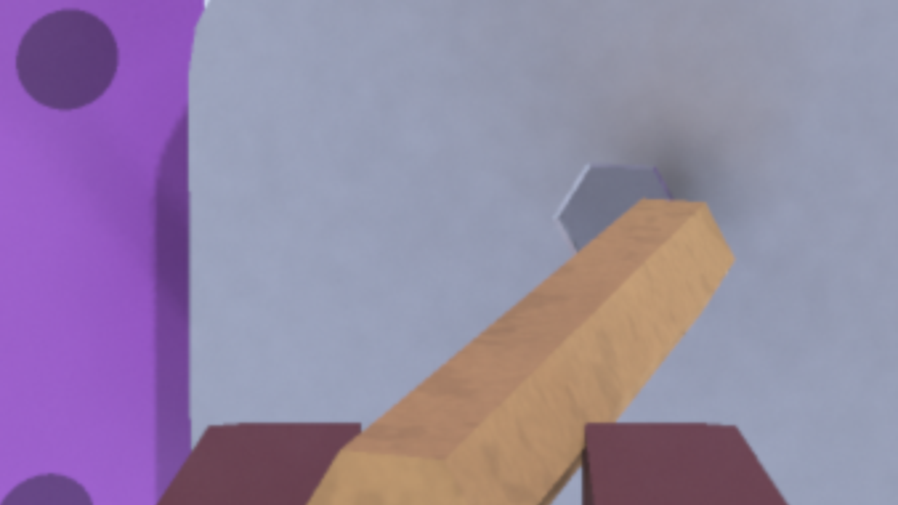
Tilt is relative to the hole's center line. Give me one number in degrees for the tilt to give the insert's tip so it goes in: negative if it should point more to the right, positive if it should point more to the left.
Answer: +10°

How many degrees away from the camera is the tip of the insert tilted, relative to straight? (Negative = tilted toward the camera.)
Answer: 6°

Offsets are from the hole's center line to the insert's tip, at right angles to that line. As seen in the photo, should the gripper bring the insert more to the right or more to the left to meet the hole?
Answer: It should bring it more to the left.

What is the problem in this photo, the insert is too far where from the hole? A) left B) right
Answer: B

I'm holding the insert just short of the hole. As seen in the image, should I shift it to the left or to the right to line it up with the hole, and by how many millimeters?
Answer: To the left, 4.0 mm
